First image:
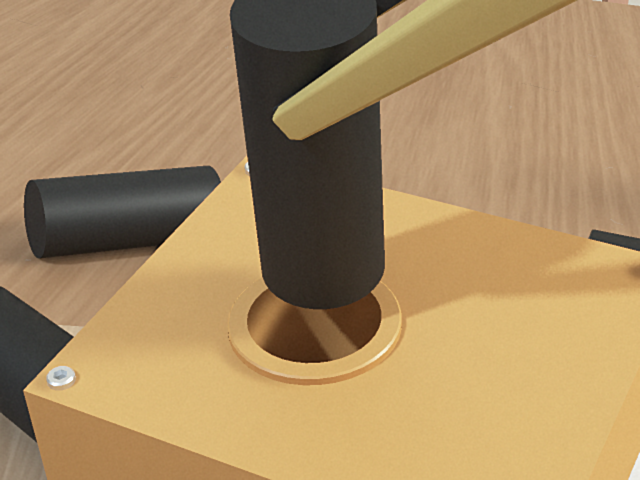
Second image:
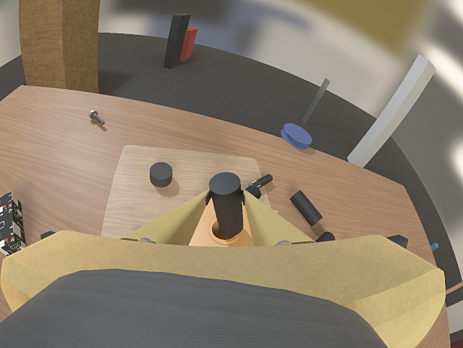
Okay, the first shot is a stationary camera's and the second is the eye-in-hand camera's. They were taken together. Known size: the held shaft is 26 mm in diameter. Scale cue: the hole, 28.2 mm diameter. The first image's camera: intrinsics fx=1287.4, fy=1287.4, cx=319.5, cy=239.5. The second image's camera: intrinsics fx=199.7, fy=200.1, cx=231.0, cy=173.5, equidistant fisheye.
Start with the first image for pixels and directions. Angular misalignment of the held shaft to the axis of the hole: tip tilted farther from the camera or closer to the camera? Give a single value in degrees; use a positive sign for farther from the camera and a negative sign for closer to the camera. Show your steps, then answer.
Tip at [323, 264]
50 mm back along its center line: [307, 67]
If it were straight, that would be at [309, 54]
The difference has a component of 11.8 px closer to the camera
At about 2.73 px/mm, that's 11.8 / 2.73 = 4.3 mm
Its back end leans asin(4.3 / 50) = 5° that way, so its tip points farther from the camera
Answer: +5

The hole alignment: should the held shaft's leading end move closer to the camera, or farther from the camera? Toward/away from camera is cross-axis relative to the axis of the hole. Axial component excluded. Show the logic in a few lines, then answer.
The first image: tip at [323, 264], hole at [314, 316]
The second image: tip at [231, 225], hole at [224, 228]
Let g be the gap along the axis, d the offset away from the first image's camera, and s the offset to the right in the first image
s ≈ 2.6 mm
In the first image it looks 10.7 mm out along the axis: 0.75 g + 0.66 d = 10.7
In the second image it looks 6.7 mm across the axis (right is positive): 0.99 d + 0.12 s = 6.7
Solving: g = 8.6 mm, d = 6.5 mm
Answer: closer
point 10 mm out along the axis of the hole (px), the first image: [311, 279]
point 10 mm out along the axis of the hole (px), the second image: [224, 223]
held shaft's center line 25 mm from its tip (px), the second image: [228, 210]
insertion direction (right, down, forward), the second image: [0.00, 0.75, 0.66]
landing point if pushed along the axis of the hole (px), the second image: [231, 229]
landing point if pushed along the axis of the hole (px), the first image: [325, 295]

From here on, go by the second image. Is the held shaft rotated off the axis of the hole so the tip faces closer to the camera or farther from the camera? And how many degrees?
0 degrees
